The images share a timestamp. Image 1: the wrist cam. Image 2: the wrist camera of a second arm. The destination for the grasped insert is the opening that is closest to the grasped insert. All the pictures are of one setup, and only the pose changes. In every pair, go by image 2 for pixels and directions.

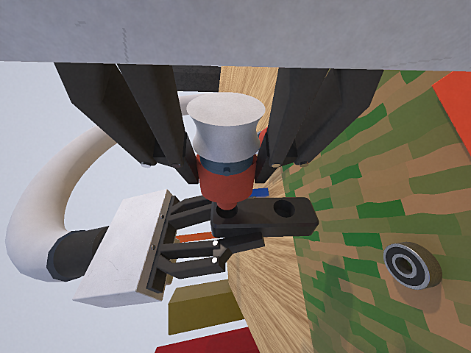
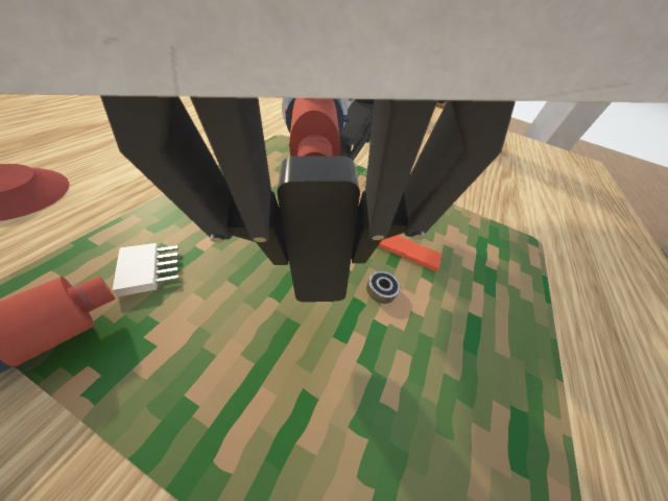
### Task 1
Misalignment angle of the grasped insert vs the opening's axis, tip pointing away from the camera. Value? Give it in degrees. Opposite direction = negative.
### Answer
0

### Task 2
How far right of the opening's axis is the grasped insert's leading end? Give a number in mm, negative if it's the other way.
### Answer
0

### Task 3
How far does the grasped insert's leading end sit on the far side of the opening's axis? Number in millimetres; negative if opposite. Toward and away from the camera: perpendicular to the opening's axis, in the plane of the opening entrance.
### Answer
0

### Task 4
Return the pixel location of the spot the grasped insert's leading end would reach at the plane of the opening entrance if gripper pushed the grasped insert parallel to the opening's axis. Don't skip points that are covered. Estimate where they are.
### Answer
(315, 181)

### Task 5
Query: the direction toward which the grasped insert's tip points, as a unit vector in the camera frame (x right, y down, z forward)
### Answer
[0.05, 0.78, -0.62]

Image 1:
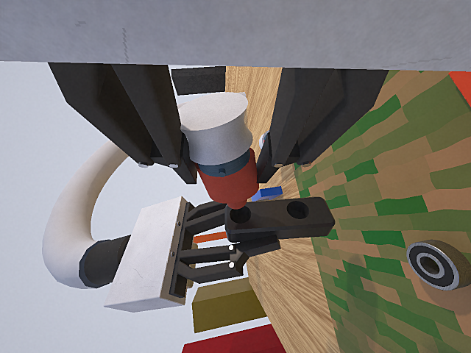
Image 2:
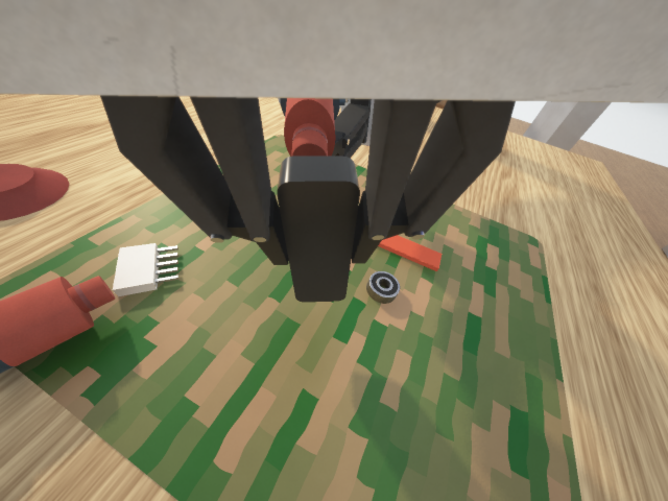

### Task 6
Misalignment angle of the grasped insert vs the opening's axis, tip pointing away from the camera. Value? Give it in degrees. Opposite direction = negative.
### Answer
6

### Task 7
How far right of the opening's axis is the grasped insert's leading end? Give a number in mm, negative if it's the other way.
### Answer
-3

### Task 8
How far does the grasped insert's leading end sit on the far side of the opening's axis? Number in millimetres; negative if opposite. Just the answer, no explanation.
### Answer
-2

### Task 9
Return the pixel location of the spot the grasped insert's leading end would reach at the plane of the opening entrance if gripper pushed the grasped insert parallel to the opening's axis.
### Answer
(309, 178)

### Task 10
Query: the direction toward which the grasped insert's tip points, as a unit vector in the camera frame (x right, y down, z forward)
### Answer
[0.04, 0.84, -0.53]
